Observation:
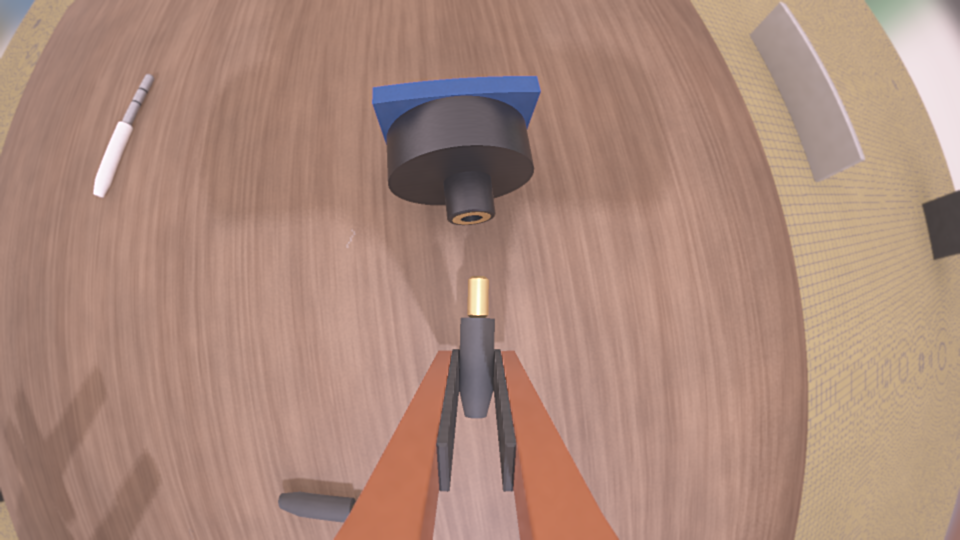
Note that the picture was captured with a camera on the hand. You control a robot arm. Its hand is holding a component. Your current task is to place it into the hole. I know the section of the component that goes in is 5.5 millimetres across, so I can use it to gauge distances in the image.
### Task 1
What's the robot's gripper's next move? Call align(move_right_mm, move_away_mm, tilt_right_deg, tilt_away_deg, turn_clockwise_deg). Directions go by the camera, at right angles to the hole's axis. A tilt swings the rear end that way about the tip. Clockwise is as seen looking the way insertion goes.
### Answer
align(0.0, -1.2, 8, 0, 0)
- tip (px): (478, 276)
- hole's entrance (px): (471, 218)
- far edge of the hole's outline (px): (472, 221)
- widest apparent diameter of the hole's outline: 23 px
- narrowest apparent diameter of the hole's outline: 7 px
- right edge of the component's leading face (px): (485, 276)
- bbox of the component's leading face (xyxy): [471, 275, 485, 277]
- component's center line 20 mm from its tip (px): (476, 352)
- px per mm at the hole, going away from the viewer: 1.1
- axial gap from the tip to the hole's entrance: 15.9 mm
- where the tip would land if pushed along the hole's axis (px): (471, 219)
